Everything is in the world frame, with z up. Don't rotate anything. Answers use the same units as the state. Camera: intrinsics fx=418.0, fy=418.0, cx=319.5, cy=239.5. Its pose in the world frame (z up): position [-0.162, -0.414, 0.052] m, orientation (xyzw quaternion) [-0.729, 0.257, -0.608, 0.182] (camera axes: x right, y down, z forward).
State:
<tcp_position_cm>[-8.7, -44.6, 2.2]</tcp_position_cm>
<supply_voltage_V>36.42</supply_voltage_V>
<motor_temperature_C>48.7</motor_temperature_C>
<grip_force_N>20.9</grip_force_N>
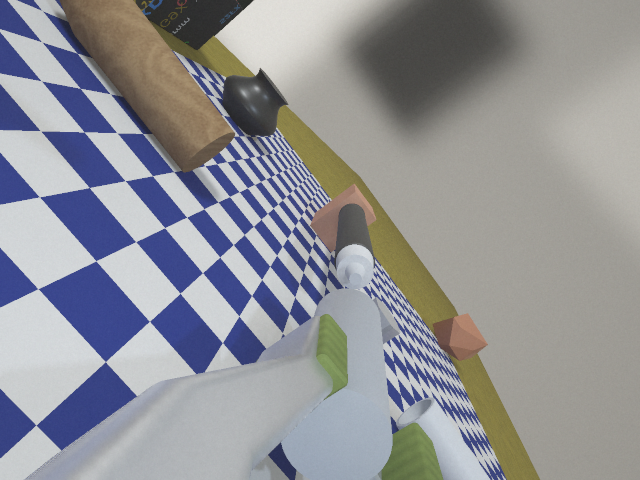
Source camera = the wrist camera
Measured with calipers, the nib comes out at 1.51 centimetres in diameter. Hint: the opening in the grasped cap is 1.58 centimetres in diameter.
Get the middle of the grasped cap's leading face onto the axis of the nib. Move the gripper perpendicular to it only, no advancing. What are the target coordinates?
[-8.7, -44.6, 2.5]
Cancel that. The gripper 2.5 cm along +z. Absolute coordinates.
[-8.7, -44.6, 4.7]
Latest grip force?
20.9 N
